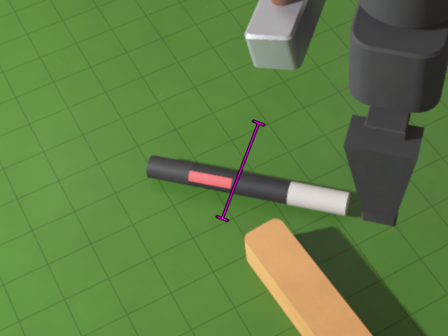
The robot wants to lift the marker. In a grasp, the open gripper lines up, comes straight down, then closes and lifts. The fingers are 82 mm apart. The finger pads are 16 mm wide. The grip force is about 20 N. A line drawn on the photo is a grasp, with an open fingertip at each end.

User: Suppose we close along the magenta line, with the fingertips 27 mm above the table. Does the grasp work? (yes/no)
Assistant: no
